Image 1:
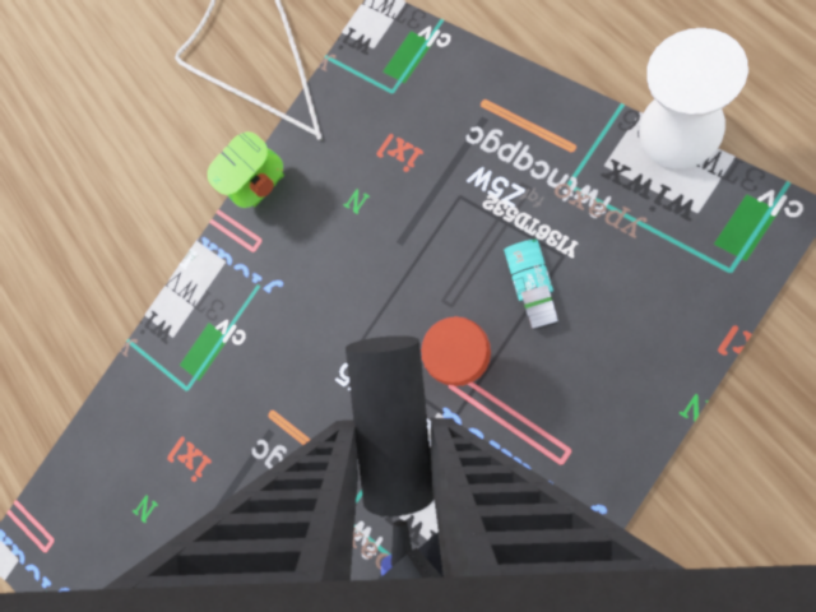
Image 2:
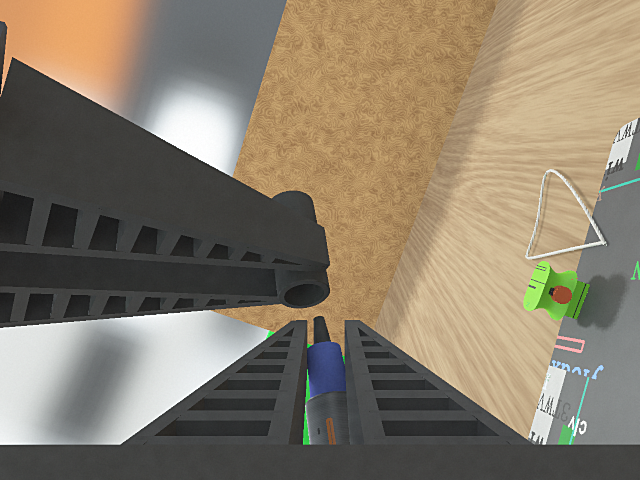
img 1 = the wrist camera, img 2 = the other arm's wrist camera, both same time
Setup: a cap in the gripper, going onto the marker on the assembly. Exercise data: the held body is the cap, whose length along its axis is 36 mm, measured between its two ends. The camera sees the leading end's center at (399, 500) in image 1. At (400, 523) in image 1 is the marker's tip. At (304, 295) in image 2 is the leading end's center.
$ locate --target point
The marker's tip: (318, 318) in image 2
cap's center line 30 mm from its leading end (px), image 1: (385, 371)
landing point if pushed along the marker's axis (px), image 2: (307, 316)
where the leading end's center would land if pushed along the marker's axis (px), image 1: (400, 531)
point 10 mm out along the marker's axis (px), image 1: (397, 482)

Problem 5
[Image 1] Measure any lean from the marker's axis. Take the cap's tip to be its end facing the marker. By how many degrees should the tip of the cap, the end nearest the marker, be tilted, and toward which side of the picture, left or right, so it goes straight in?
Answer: 2.4° to the left

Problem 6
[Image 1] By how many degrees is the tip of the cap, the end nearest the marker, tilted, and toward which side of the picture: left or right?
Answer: 2.4° to the right
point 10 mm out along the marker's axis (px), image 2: (314, 289)

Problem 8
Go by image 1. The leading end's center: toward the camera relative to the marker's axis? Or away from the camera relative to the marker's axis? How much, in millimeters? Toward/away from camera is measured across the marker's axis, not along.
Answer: toward, 4 mm

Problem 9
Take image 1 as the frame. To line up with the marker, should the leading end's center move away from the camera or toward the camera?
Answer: away
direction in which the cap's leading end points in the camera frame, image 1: [0.10, 0.98, 0.15]
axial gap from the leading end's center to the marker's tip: 7 mm

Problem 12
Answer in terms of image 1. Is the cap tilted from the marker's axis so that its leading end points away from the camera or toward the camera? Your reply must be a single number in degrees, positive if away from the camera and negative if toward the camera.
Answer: -0.4

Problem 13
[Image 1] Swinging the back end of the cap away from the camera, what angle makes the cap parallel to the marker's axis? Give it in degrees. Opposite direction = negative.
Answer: -0.4
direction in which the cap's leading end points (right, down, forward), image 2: [0.15, 0.78, -0.60]
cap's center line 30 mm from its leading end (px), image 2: (292, 220)

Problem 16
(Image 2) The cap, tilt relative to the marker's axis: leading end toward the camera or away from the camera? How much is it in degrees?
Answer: toward, 2.3 degrees

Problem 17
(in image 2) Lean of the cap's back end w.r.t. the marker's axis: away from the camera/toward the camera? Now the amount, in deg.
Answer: away, 2.3 degrees
